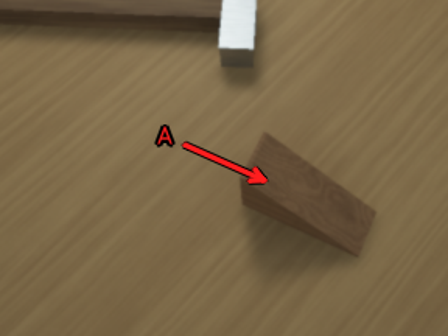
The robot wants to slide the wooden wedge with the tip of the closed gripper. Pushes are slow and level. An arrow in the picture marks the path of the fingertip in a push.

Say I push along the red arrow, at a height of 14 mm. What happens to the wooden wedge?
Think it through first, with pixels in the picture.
The push goes from [185, 145] to [263, 180].
In the picture, it goes mostly right.
The center of mass is at [293, 193].
The push's line passes through the center of mass.
Pushing right, through the center of mass, slides it with almost no turn.
Answer: It slides along with almost no turn.
